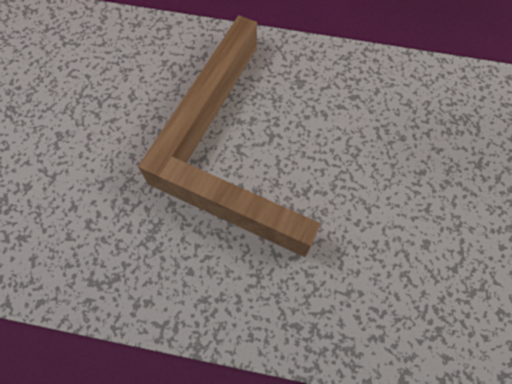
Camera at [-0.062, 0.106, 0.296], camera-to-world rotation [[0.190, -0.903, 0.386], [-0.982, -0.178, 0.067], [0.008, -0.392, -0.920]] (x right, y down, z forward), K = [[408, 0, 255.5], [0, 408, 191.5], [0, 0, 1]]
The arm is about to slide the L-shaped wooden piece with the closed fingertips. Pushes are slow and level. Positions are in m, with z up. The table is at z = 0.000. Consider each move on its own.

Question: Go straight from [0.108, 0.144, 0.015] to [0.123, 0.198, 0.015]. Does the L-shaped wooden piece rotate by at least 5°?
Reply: Yes.

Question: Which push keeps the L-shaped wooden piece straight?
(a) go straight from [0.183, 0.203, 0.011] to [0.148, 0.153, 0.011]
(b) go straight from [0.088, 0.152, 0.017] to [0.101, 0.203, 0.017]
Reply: (b)

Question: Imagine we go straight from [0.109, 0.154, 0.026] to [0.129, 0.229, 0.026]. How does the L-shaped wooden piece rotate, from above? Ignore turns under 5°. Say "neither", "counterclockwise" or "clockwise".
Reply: counterclockwise

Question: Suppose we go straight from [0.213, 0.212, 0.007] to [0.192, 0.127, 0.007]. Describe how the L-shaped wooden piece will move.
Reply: It slides, and turns clockwise by about 20° (seen from above).

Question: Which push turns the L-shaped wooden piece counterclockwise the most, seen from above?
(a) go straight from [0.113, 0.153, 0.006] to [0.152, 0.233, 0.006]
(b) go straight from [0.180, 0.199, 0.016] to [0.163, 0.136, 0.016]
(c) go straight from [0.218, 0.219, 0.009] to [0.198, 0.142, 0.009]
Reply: (a)

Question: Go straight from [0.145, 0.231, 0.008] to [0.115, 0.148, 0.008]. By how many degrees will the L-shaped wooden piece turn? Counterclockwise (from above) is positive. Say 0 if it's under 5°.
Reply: -22

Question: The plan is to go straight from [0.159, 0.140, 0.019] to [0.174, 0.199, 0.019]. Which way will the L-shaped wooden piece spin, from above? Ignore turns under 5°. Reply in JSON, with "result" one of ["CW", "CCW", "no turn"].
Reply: {"result": "CCW"}

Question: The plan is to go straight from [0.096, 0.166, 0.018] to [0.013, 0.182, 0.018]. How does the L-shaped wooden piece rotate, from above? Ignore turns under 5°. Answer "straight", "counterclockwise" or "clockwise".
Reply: straight

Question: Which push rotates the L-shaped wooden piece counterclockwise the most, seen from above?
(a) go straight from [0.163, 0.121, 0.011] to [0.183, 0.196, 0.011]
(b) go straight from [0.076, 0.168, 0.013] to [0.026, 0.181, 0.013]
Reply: (a)

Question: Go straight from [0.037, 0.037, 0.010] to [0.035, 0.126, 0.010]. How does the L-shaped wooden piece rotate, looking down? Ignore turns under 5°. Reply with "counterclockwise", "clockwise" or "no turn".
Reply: clockwise
